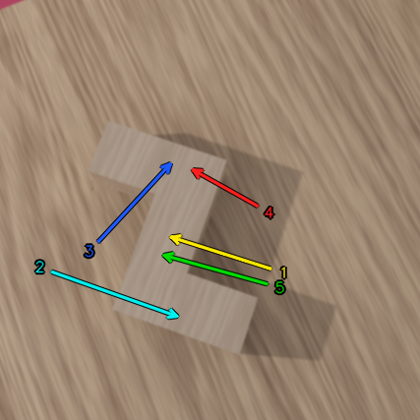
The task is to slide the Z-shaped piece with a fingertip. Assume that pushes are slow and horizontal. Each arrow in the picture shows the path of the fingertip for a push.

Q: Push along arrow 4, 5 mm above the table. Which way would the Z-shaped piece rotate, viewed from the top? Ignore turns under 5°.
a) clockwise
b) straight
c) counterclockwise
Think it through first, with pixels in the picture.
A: The push goes from (257, 205) to (193, 170).
In the picture, it goes mostly left.
The center of mass is at (172, 237).
The push's line passes above the center of mass.
Pushing left, above the center of mass, turns it counterclockwise.
Answer: c
